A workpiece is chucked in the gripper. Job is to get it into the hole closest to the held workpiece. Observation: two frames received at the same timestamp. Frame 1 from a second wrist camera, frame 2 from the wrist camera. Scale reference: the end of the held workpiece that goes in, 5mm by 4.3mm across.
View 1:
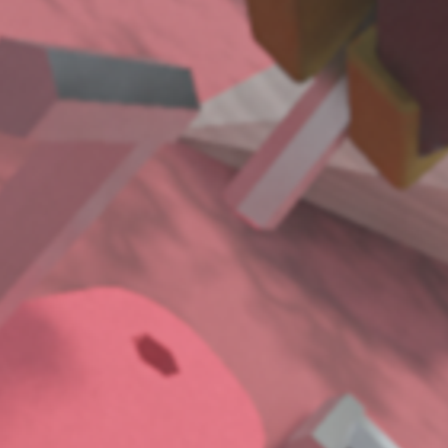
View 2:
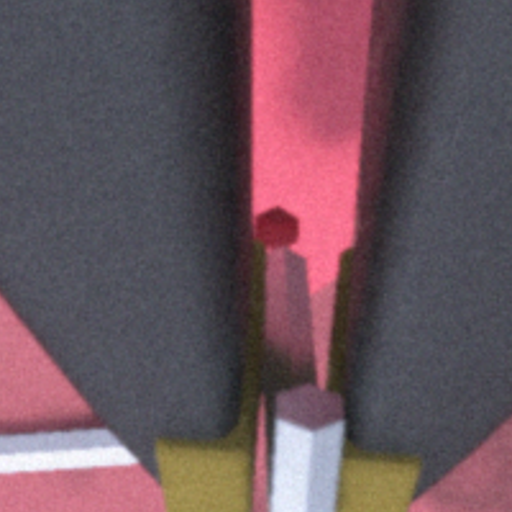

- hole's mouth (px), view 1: (156, 355)
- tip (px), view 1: (246, 213)
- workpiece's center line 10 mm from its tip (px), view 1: (325, 115)
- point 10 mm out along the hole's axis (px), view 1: (232, 271)
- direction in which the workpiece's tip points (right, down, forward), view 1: [-0.63, 0.77, 0.07]
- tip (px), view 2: (281, 266)
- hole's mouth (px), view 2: (276, 229)
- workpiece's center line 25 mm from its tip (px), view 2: (294, 453)
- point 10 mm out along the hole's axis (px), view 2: (271, 279)
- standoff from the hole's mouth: 15.9 mm
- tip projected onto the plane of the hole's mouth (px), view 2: (288, 186)
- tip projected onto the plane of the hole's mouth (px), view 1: (119, 353)
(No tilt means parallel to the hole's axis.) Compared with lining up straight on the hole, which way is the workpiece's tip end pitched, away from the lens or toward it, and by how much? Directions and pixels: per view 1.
Toward the lens, 6°
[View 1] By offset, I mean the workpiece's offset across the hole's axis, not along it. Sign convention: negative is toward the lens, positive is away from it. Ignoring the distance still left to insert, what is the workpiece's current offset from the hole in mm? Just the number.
-4.3
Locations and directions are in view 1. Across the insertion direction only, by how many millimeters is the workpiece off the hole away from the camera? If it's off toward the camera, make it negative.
-4.3 mm
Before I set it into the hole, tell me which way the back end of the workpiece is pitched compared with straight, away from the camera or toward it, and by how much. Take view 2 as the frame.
Away from the camera by 4°
